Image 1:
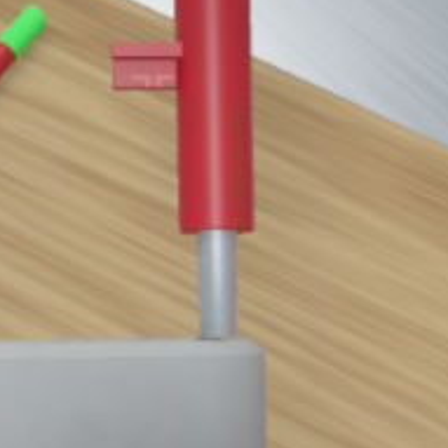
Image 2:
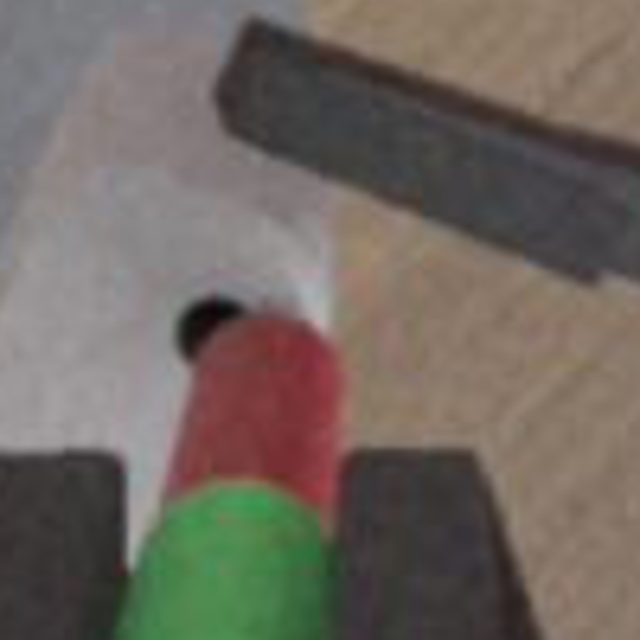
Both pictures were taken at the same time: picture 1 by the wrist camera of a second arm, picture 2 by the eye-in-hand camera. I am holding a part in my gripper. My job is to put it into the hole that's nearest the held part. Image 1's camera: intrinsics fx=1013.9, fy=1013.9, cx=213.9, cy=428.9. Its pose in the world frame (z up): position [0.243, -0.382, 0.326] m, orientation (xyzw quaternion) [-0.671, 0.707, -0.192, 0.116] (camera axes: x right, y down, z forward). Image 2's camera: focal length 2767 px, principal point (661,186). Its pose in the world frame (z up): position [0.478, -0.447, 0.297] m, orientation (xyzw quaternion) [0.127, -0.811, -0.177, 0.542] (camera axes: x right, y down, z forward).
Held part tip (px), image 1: (218,336)
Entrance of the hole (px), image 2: (215,335)
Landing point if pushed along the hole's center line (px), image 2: (277,328)
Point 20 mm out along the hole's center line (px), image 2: (203,420)
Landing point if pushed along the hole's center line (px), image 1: (219,340)
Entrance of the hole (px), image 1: (200,339)
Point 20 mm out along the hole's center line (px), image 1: (198,187)

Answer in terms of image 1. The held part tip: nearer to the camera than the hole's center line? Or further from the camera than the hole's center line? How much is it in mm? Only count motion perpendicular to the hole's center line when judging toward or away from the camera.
Nearer, 3.5 mm

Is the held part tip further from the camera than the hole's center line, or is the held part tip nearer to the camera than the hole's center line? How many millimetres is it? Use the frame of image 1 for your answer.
Nearer, 3.5 mm
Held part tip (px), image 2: (277,330)
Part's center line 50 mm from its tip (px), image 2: (236,578)

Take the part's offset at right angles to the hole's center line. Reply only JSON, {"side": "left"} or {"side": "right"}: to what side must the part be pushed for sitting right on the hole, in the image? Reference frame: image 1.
{"side": "left"}

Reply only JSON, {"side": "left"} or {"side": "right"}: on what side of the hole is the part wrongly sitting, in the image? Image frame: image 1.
{"side": "right"}
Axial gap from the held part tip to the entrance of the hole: 0.5 mm

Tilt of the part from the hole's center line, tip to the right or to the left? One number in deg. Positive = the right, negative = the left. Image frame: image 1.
0
